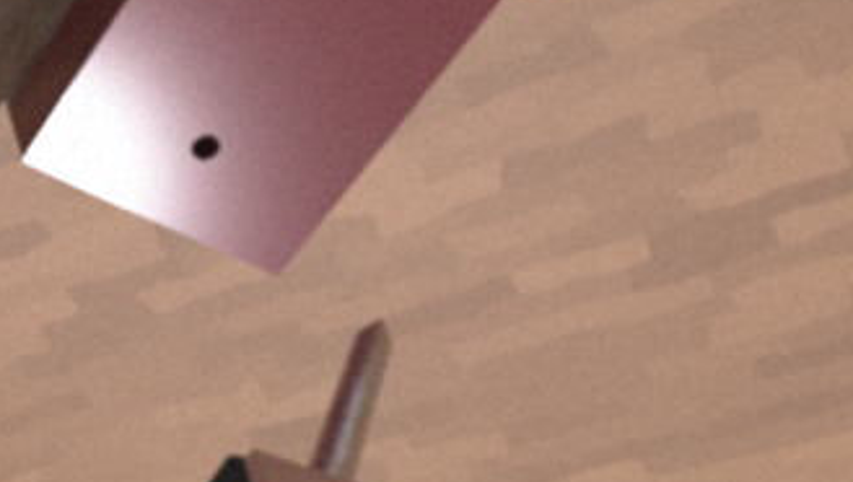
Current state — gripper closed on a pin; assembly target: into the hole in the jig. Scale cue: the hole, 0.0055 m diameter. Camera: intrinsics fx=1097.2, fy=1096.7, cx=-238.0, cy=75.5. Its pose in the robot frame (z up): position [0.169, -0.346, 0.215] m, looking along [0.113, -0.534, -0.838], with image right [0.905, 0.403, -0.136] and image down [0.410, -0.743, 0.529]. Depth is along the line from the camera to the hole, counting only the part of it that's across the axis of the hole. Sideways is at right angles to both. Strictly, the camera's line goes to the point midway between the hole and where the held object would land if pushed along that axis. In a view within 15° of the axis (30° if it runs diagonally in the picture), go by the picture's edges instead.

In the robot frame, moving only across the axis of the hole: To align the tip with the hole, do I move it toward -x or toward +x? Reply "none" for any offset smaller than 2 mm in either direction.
+x
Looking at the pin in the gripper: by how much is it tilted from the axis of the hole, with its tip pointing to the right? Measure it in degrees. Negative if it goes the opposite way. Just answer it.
21
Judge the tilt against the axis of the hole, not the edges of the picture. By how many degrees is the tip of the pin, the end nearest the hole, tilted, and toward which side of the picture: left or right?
21° to the right
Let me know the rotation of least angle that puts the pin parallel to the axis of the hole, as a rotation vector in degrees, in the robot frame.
[-9, 30, -5]
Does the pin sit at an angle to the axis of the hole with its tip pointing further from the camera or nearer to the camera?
further
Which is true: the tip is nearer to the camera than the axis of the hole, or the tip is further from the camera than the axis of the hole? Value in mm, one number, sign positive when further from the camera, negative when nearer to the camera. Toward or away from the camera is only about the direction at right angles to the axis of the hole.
-7.7
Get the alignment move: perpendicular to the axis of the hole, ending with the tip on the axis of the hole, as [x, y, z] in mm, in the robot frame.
[3.8, -9.3, 1.5]
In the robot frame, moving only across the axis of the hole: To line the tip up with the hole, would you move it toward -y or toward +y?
-y
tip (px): [381, 321]
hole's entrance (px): [205, 147]
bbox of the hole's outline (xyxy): [190, 135, 220, 160]
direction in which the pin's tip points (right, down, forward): [0.58, -0.25, 0.78]
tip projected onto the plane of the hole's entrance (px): [217, 99]
